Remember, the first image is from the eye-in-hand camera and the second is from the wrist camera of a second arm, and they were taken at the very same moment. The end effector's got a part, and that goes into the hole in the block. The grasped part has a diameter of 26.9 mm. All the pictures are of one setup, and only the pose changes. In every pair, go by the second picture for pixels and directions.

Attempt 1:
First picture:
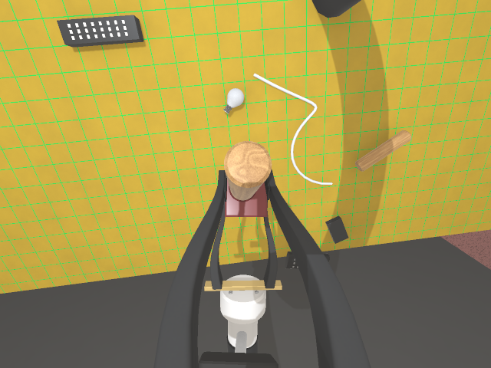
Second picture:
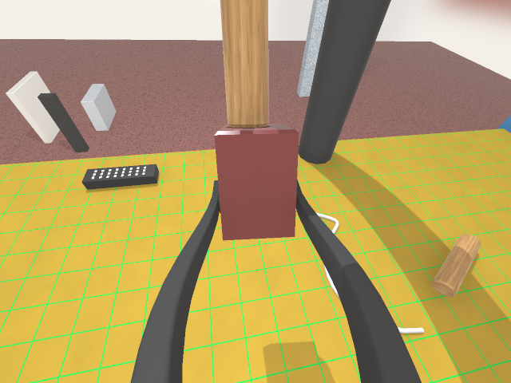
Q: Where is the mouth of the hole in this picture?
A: x=248, y=126

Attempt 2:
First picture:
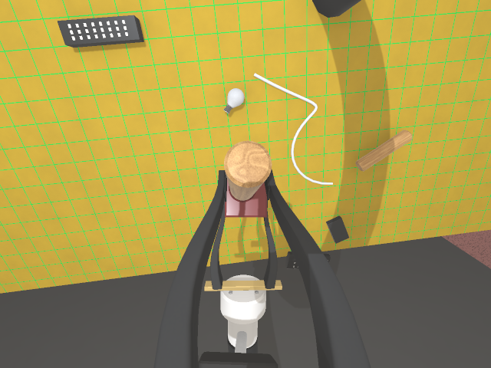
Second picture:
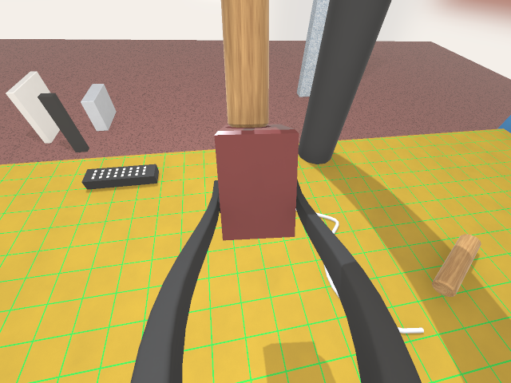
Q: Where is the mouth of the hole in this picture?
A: x=248, y=126

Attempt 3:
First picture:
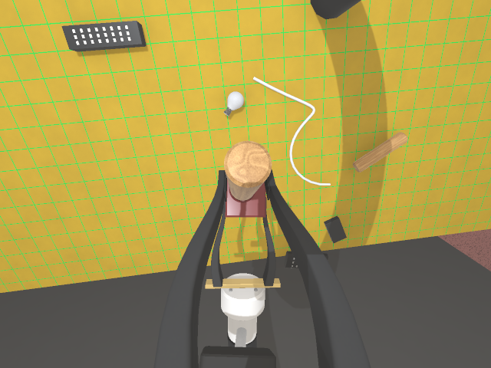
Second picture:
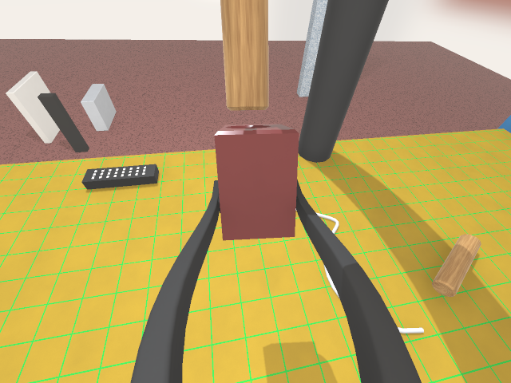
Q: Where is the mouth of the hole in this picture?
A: x=248, y=126

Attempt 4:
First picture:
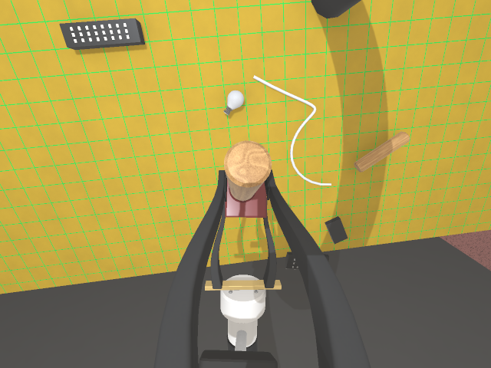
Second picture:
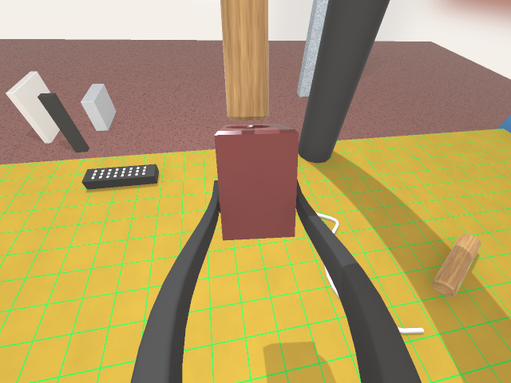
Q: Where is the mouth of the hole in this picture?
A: x=248, y=126
